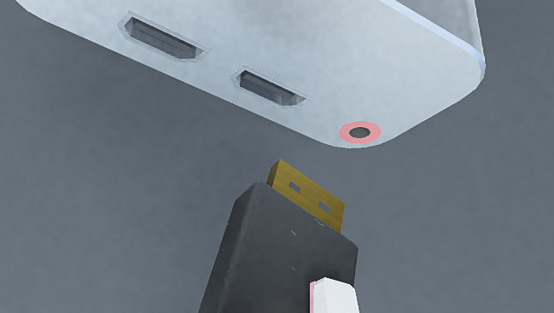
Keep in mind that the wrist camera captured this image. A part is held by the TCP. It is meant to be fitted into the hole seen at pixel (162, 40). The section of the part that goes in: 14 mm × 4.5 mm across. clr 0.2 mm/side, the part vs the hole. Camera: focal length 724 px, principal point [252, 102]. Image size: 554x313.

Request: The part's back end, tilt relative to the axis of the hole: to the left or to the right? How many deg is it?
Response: Left, 11°
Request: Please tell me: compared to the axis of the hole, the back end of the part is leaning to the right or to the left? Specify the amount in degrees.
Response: Left, 11°
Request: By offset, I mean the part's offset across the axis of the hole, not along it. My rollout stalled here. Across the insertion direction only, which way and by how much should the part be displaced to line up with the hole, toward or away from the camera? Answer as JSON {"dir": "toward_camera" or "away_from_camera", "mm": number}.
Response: {"dir": "toward_camera", "mm": 10.4}
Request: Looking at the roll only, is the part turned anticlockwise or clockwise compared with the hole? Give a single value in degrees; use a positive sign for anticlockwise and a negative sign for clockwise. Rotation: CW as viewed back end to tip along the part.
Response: 3
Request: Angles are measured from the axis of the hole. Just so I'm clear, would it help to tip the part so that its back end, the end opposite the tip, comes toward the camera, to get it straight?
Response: No
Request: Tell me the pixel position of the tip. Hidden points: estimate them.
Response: [305, 187]
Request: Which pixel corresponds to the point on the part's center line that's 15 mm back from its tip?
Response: [290, 251]
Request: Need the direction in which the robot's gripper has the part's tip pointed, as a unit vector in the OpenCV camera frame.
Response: [0.21, -0.58, 0.79]
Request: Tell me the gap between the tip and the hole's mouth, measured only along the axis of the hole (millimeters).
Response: 21.4 mm
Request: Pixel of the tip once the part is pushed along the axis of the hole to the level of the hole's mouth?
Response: [305, 86]
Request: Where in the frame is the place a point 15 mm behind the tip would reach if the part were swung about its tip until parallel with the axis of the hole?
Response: [304, 270]
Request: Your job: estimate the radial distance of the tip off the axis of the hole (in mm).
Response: 28.6 mm
